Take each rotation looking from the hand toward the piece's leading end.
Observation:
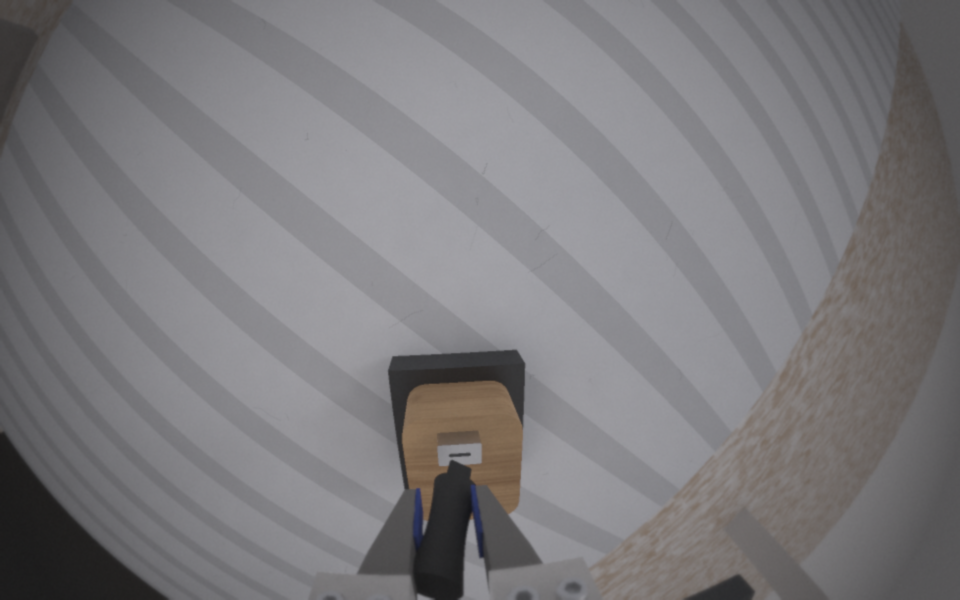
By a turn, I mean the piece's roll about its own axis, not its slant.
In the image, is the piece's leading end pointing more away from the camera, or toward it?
away
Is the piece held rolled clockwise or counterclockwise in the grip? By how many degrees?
clockwise, 29°
